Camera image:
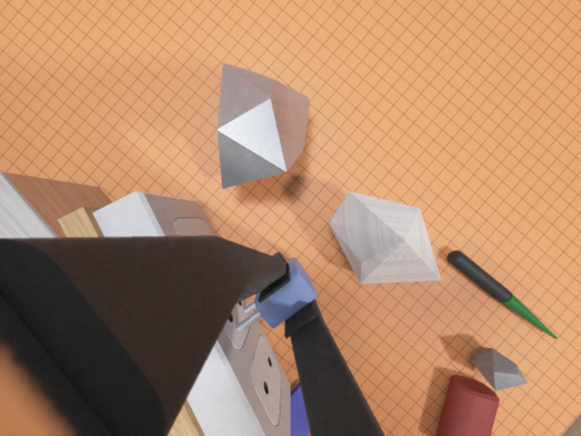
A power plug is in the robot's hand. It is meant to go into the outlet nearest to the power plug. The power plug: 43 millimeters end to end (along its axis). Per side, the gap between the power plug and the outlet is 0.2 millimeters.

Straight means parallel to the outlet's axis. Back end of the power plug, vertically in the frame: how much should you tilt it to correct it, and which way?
10°, down

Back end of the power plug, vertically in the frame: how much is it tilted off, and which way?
10°, up

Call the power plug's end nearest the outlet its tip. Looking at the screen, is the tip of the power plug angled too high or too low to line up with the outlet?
Too low

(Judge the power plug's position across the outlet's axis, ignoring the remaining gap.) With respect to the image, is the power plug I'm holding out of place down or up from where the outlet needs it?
down

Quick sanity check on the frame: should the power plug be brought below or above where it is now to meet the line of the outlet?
Above

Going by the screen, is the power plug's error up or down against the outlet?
The error is down on the screen.

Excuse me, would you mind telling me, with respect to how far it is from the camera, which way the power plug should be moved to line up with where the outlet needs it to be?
Nearer the camera

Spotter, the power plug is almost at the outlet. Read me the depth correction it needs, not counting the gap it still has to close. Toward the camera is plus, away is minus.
+2.7 mm

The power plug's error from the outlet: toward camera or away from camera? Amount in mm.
Away from camera, 2.7 mm.
